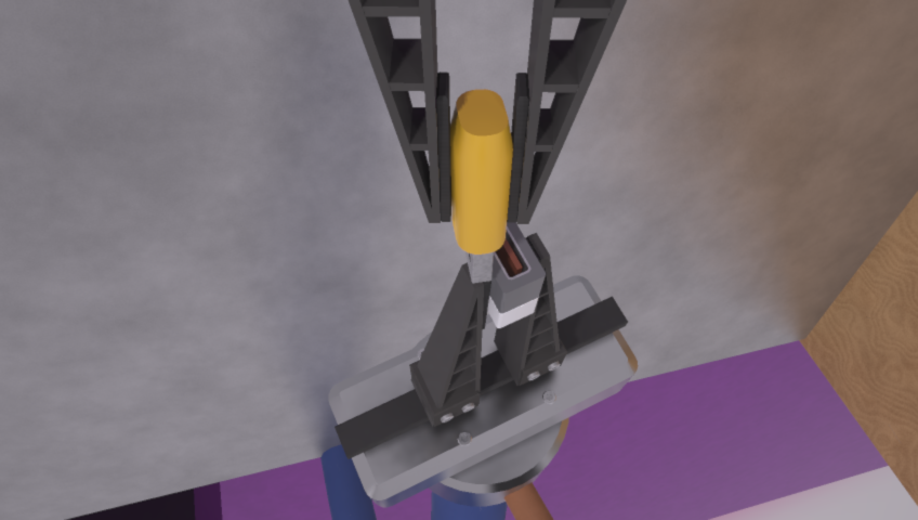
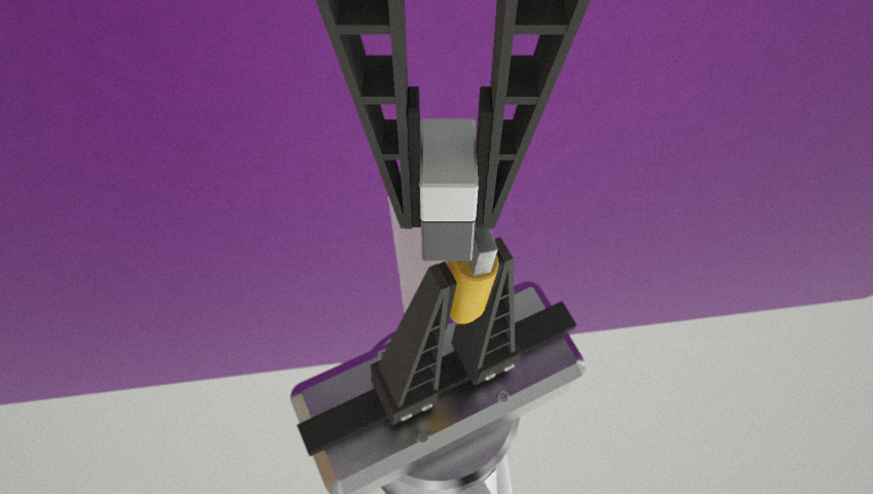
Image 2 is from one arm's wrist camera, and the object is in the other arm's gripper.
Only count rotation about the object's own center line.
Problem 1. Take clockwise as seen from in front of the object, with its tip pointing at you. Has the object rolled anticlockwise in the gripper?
no
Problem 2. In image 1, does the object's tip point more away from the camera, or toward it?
away
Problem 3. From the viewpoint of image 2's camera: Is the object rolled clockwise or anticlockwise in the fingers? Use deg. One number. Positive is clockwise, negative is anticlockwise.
11
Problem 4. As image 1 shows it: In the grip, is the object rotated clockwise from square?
no
